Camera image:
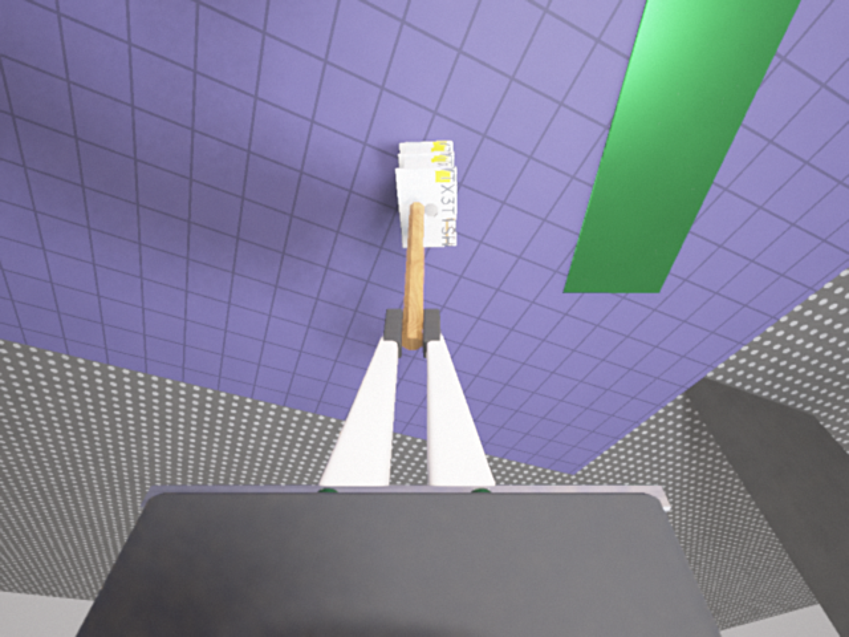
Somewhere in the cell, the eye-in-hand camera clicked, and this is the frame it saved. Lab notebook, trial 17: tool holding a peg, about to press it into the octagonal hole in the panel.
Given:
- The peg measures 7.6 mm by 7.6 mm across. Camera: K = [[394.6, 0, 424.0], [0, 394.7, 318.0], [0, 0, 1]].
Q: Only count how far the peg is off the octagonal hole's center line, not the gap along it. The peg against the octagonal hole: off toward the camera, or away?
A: toward the camera
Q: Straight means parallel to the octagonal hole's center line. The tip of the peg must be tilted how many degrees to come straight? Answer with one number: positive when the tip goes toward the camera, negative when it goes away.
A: -9°
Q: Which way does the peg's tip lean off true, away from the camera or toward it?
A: Toward
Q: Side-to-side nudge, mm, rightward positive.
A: 7.0 mm
